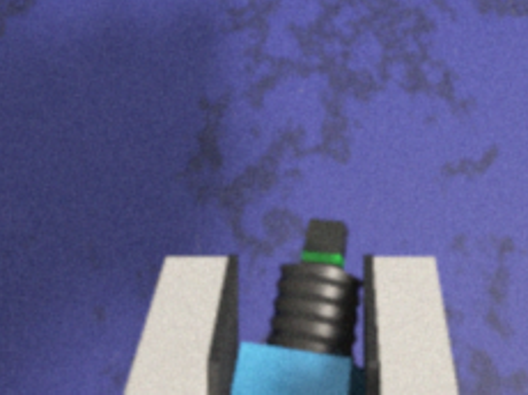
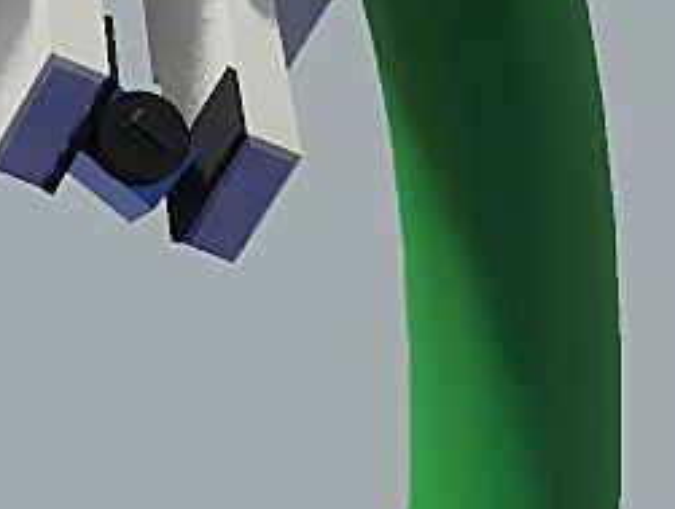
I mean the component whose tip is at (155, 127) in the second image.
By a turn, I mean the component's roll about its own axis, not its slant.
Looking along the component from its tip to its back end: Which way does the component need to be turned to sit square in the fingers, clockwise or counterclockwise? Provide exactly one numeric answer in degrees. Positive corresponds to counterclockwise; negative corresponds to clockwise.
19

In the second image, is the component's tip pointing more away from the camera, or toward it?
toward
